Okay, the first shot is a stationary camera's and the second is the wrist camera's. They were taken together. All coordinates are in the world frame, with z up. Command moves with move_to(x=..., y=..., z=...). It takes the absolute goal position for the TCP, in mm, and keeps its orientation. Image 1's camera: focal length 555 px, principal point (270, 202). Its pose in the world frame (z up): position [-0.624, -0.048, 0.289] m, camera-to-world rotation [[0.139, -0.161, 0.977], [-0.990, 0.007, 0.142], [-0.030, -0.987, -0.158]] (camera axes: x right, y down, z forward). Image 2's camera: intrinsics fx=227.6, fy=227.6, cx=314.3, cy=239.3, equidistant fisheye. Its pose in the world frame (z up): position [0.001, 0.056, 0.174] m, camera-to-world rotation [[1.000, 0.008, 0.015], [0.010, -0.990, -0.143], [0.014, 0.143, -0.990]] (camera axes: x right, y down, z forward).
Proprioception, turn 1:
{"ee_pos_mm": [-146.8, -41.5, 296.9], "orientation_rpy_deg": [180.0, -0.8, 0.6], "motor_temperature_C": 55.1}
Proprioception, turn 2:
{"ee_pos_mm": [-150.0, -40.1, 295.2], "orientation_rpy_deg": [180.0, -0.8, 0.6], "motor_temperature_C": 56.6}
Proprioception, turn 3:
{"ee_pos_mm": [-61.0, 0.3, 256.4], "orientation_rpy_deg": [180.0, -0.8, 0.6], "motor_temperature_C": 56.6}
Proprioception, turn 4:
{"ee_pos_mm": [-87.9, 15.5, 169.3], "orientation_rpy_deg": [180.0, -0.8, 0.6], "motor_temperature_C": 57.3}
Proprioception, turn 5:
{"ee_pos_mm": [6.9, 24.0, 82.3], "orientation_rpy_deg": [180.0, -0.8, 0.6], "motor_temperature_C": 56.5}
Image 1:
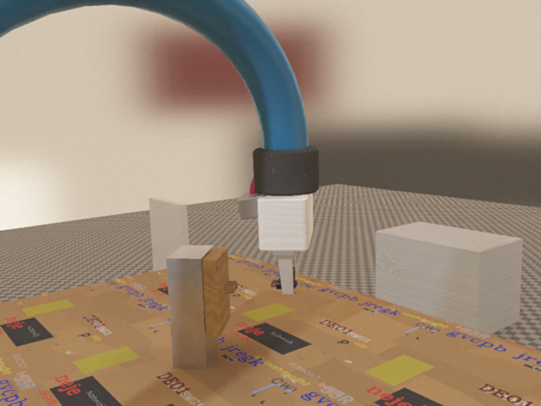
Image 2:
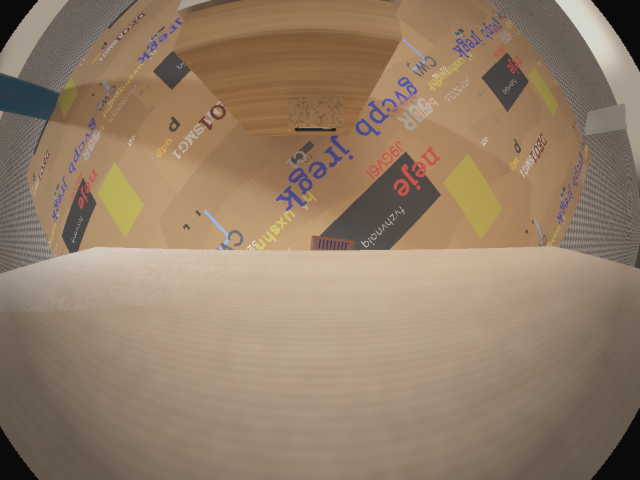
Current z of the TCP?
82.3 mm
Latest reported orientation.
[180.0, -0.8, 0.6]
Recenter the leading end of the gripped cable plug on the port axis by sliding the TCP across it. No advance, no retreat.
move_to(x=0.3, y=23.9, z=78.7)
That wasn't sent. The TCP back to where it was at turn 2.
move_to(x=-150.0, y=-40.1, z=295.2)
